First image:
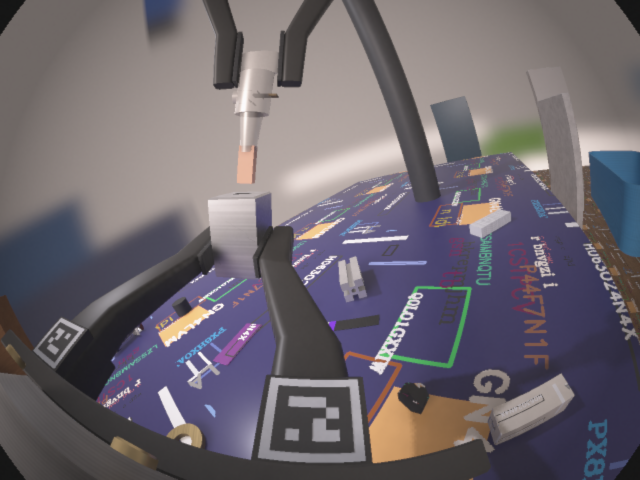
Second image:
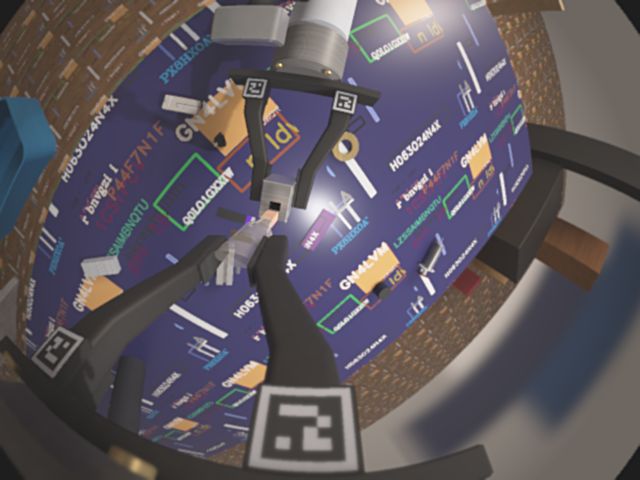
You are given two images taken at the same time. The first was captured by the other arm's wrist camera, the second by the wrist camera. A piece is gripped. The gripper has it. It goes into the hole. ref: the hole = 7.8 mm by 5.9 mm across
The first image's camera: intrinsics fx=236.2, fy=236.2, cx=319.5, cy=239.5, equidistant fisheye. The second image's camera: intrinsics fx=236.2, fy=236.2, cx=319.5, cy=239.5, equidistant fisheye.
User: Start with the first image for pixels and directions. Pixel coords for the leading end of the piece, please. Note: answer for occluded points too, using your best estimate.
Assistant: (246, 183)
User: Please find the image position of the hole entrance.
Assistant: (242, 193)
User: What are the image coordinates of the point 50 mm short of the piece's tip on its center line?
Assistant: (256, 80)
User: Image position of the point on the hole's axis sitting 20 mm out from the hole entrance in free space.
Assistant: (242, 148)
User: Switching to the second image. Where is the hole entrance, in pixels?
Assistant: (274, 206)
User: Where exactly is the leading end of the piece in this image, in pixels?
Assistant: (272, 215)
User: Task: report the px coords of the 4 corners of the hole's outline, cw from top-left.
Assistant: (269, 200), (281, 202), (279, 211), (268, 209)
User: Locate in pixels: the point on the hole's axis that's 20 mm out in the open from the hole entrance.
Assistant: (269, 214)
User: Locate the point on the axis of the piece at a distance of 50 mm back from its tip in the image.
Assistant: (245, 245)
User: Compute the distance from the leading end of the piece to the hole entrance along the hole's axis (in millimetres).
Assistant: 4.4 mm
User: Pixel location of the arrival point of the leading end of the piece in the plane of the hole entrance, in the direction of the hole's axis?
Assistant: (273, 213)
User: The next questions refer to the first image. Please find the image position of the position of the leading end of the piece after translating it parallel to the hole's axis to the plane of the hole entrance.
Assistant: (246, 192)
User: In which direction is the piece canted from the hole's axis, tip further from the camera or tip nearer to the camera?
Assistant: Further
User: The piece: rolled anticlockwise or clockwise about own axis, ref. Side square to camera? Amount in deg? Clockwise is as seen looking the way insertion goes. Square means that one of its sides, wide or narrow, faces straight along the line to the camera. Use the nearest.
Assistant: Hard to tell from this view: probably between 38° clockwise and 7° clockwise. I'd look again from closer, or from another side.
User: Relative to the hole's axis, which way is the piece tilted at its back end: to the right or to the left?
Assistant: Right
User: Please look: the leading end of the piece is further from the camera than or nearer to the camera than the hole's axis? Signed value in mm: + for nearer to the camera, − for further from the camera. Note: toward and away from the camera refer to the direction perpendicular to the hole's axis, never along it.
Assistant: -4.8
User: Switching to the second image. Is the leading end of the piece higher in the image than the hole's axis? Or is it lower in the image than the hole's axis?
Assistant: Lower
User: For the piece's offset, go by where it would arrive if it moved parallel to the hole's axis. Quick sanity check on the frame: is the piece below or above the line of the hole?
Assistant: Below
